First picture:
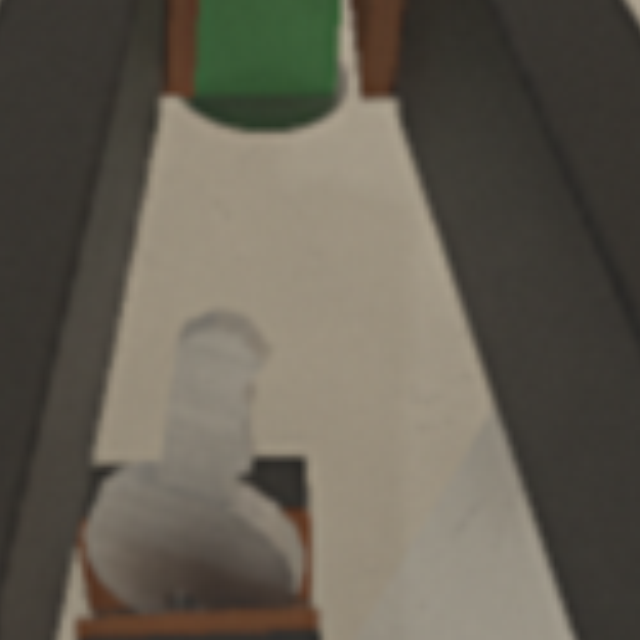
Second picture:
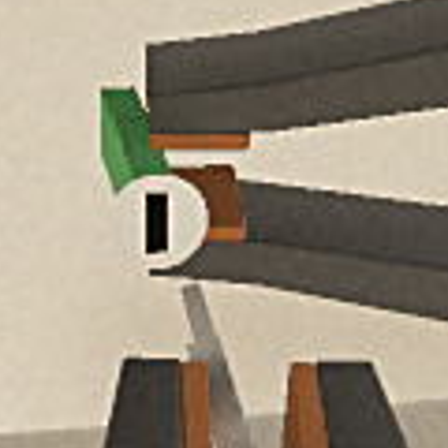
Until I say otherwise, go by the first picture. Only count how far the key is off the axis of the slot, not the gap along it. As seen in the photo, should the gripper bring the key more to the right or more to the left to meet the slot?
It should bring it more to the right.
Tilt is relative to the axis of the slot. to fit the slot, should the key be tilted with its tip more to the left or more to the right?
left
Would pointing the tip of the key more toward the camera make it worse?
Yes
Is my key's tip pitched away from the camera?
No.
